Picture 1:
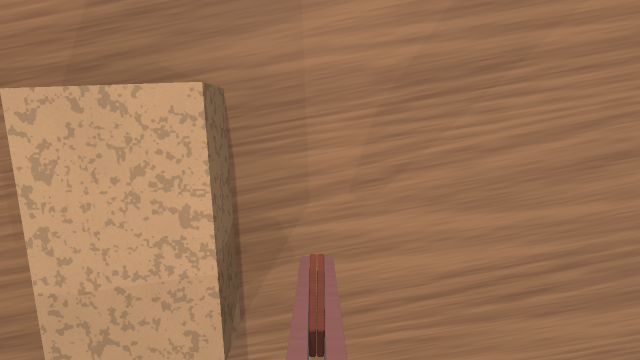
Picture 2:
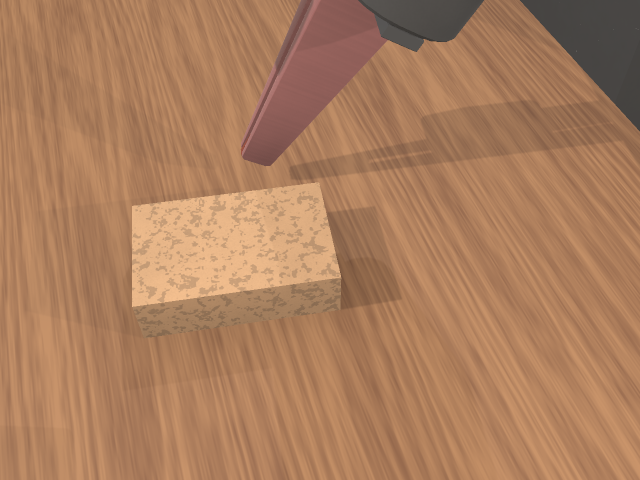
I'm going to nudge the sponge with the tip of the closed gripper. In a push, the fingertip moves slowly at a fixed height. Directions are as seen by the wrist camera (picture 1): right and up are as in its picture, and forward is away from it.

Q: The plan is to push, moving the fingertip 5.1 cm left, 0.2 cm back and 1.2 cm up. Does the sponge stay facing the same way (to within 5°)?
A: Yes

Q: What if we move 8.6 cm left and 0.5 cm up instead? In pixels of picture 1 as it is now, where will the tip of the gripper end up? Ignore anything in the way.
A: (69, 252)
